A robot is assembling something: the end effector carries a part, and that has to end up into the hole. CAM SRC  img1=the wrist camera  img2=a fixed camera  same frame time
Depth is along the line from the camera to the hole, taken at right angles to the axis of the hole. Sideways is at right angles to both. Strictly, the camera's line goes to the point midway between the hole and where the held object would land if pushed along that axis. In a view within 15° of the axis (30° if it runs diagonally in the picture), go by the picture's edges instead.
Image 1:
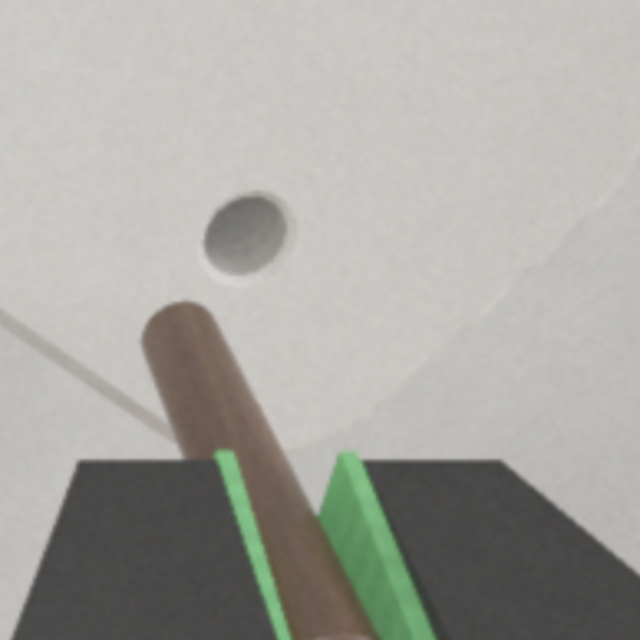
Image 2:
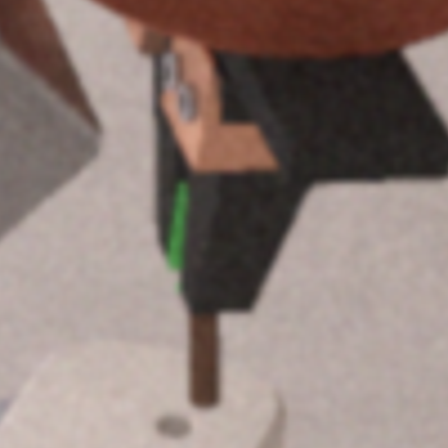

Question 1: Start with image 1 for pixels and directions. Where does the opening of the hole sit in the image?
x=246, y=240
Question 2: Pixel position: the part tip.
x=178, y=335
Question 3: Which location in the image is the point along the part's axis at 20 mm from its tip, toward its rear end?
x=249, y=496
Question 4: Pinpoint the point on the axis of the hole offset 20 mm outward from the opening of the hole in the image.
x=324, y=380
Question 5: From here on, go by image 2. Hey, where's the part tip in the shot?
x=204, y=401
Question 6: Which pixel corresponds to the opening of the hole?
x=175, y=424
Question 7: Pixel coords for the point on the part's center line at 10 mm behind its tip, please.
x=204, y=349
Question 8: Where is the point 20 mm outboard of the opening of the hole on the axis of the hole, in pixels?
x=178, y=321
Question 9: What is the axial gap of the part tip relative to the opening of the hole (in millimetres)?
8.5
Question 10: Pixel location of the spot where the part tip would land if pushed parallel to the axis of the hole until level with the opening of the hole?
x=203, y=444
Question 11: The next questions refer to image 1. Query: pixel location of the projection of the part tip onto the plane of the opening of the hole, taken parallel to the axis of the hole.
x=157, y=281
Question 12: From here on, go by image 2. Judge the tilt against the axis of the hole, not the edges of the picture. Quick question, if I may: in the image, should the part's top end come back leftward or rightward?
It should come back 2° rightward.
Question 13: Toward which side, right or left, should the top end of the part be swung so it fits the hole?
right
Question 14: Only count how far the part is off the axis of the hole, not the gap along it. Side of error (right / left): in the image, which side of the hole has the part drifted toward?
Right
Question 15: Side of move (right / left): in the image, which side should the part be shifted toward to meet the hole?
Left
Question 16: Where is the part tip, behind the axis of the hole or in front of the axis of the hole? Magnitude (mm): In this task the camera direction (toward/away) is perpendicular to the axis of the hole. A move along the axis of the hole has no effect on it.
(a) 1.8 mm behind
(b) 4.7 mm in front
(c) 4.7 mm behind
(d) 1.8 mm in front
b
